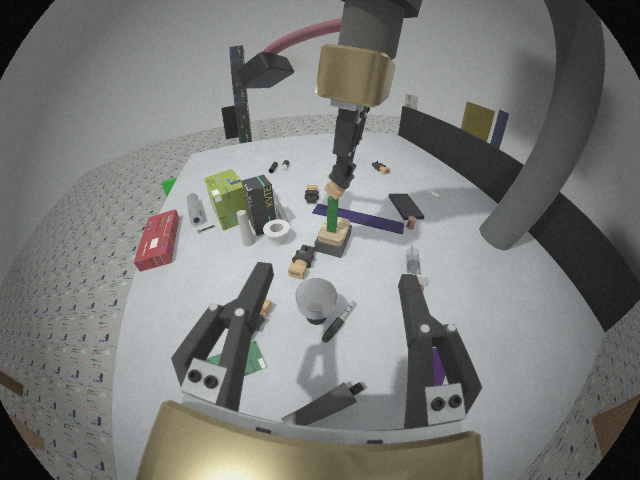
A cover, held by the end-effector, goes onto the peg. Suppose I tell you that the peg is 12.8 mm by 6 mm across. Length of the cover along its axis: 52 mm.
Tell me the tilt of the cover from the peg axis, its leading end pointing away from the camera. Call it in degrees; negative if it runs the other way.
14
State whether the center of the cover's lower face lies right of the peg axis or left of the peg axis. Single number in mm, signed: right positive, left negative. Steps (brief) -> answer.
Leading end at (333, 193), peg at (333, 197)
Gap along the axis ≈ 5.4 mm
Pushed straight on, it lands at (332, 196)
Its miss has a component of 0.5 px left
Scale that way ≈ 0.8 px/mm
Offset = 0.5 / 0.8 = 0.6 mm
Answer: -0.6
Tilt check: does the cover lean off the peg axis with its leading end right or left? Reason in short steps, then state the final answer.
Leading end at (333, 193)
10 mm back along its center line: (335, 187)
If it were straight, that would be at (333, 185)
The difference has a component of 2.4 px right
At about 0.83 px/mm, that's 2.4 / 0.83 = 2.9 mm
Its tail end leans asin(2.9 / 10) = 17° that way, so its leading end points left
Answer: left
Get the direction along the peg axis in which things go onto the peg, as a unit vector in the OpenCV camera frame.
[-0.01, 0.73, 0.68]
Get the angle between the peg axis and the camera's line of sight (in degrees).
58
